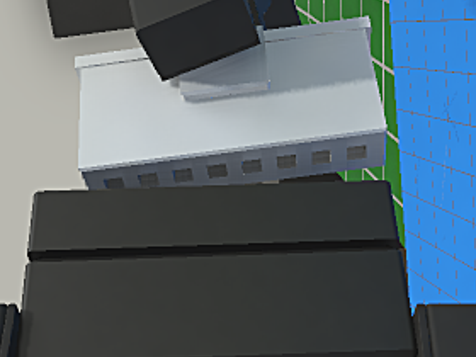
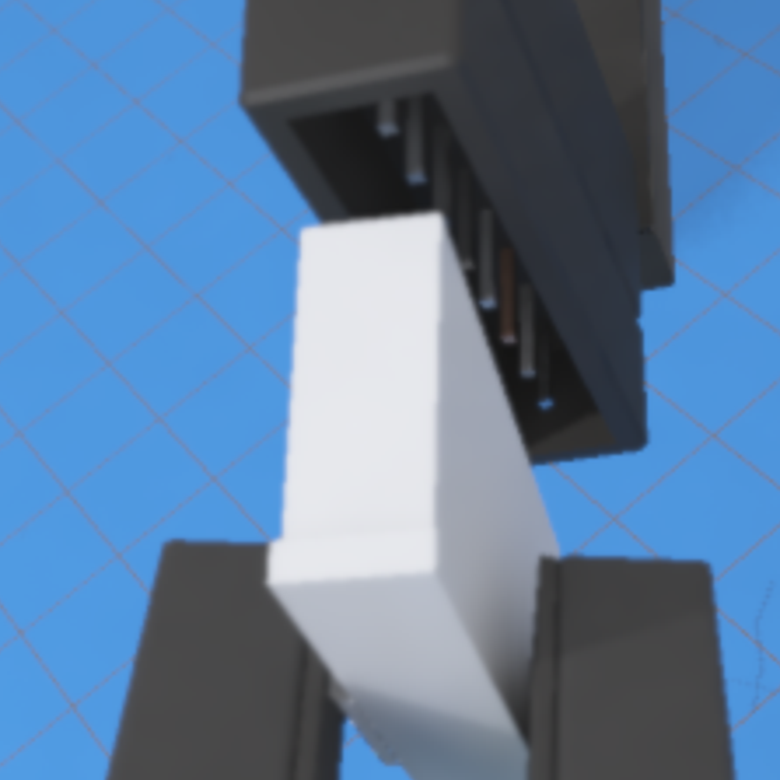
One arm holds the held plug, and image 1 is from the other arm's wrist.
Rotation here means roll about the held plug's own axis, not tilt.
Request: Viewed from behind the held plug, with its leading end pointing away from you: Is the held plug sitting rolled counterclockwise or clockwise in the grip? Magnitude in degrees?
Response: 12 deg counterclockwise
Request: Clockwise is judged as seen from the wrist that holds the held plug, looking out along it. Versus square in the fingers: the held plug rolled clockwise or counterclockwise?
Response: counterclockwise
